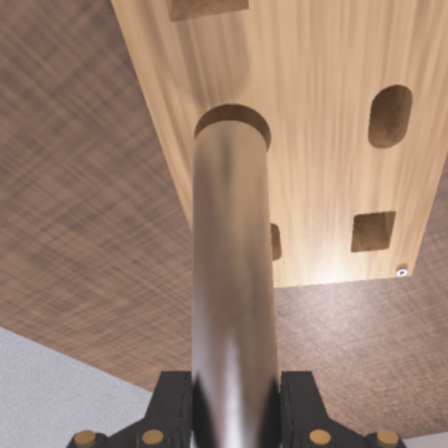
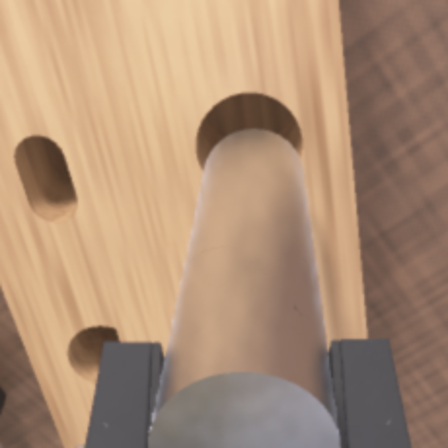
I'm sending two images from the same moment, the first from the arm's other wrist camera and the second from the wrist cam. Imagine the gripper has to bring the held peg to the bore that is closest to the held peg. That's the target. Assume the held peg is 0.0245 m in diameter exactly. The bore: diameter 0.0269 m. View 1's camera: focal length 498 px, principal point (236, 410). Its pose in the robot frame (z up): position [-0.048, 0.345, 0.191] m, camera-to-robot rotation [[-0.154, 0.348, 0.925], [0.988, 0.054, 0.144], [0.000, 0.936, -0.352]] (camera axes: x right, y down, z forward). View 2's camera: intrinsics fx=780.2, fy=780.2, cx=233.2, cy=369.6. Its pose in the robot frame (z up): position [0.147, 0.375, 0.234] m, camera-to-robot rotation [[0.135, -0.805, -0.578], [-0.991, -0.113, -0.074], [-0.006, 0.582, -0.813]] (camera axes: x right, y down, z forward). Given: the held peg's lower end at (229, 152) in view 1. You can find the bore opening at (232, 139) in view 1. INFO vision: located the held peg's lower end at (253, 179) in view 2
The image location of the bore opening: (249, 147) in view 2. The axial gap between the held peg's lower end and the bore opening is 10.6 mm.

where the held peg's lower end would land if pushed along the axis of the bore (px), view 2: (253, 163)
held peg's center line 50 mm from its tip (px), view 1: (232, 284)
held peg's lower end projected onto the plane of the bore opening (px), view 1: (229, 128)
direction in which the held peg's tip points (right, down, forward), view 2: [0.03, -0.53, 0.85]
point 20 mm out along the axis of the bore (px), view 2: (249, 177)
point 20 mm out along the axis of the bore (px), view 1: (232, 184)
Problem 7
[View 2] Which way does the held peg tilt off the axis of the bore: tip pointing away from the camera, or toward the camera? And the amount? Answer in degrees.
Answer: away, 3°
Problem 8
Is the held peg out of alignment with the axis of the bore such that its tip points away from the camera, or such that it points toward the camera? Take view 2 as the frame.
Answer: away
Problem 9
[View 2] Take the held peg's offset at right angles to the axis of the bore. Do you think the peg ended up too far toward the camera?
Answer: No
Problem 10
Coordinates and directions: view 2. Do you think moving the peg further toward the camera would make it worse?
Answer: No
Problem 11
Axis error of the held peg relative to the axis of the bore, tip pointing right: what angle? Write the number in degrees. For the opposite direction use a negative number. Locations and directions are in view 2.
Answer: 1
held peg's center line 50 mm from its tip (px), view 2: (250, 266)
